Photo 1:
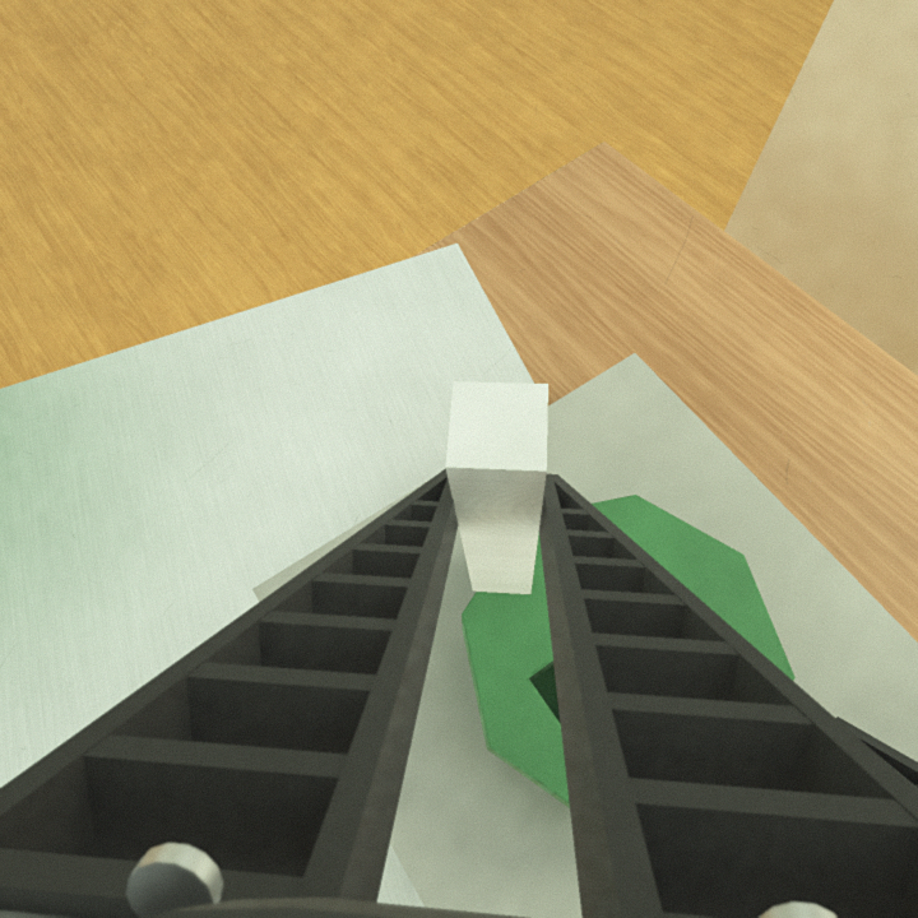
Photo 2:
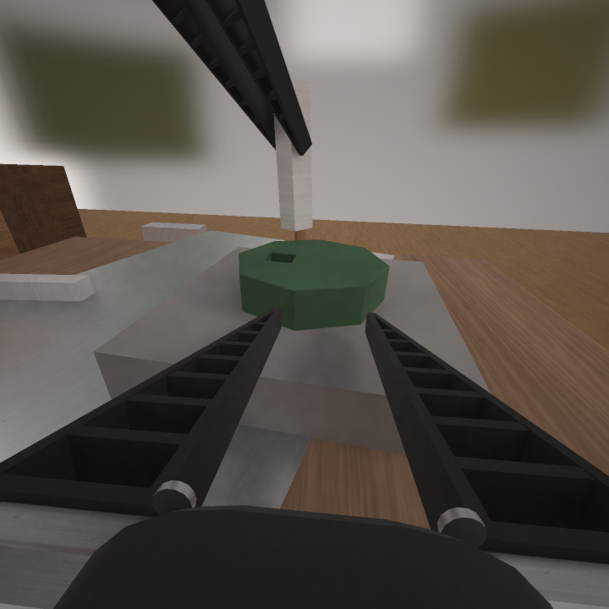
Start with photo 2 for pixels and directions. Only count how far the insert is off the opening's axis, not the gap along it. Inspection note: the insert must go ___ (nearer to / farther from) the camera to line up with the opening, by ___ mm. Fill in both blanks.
Nearer to, 41 mm
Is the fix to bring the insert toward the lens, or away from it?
Toward the lens, 41 mm.
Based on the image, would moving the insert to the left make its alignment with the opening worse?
No
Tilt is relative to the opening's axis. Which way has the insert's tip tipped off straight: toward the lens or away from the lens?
Toward the lens, by 2°.
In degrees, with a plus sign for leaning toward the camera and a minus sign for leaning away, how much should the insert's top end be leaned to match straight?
+2°
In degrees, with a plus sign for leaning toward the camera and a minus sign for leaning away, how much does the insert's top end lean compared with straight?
-2°
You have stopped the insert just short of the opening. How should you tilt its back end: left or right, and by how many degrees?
Right, 3°
